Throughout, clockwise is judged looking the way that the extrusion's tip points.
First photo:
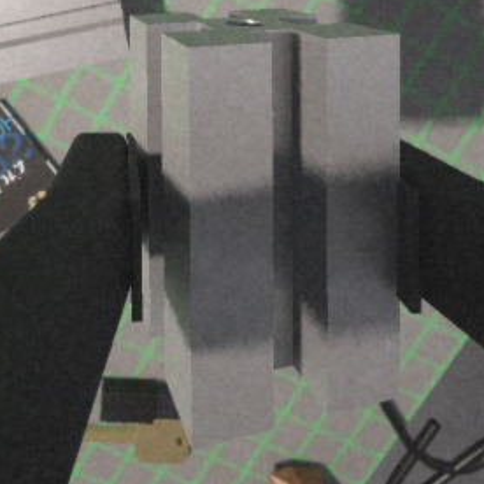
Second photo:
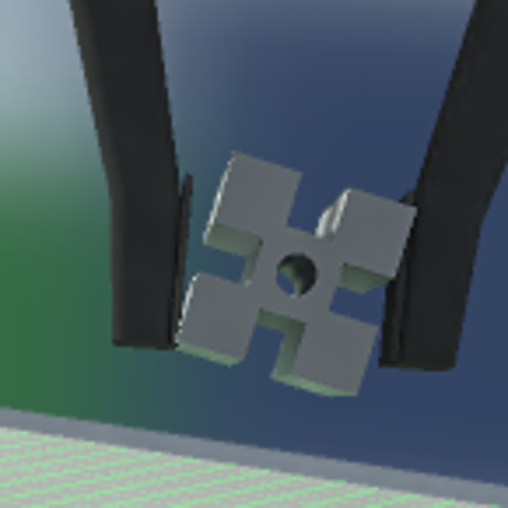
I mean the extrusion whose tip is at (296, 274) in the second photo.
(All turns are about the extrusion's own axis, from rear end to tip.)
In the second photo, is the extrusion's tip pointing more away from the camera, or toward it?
toward
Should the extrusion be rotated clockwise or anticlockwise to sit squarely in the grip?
clockwise
